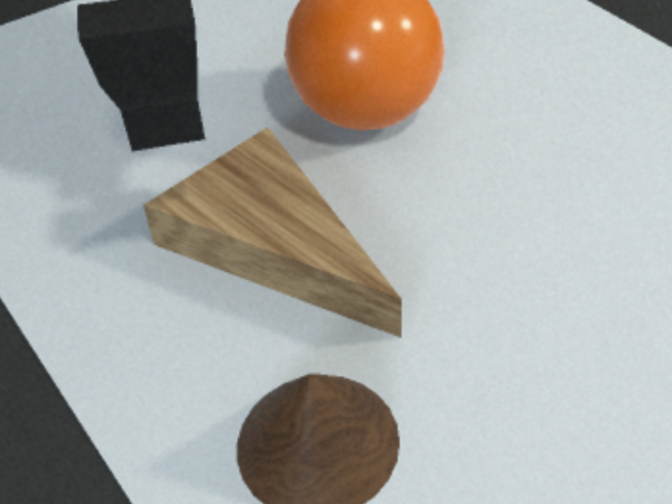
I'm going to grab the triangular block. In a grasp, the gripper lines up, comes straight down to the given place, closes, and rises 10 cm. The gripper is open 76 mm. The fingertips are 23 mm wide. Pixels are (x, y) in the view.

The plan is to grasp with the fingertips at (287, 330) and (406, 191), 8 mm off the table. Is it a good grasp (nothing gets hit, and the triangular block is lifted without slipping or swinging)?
Yes.
